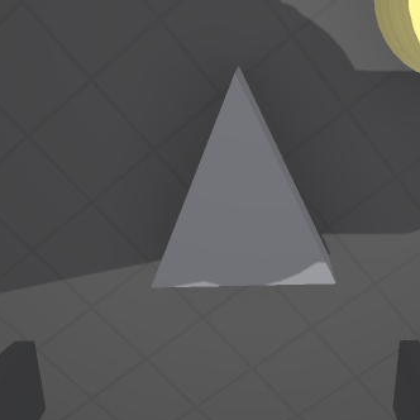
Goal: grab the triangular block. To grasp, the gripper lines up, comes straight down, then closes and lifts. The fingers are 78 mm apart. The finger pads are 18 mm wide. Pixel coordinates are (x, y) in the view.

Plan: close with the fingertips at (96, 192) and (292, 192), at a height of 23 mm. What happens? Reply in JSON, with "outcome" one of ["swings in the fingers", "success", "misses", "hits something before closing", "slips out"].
{"outcome": "hits something before closing"}
